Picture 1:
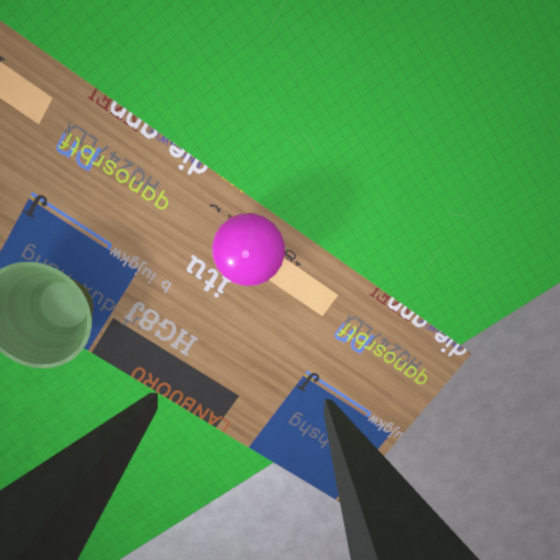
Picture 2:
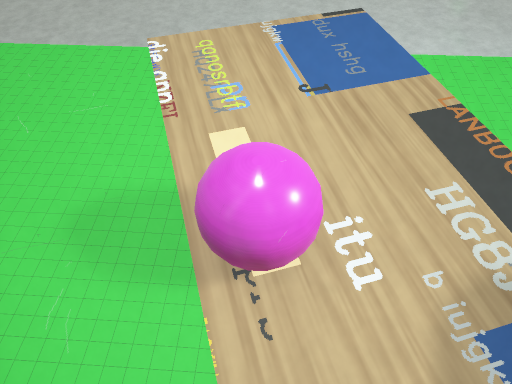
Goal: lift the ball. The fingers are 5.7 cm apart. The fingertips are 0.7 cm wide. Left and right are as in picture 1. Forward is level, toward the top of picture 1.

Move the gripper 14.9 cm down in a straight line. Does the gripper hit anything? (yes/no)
no
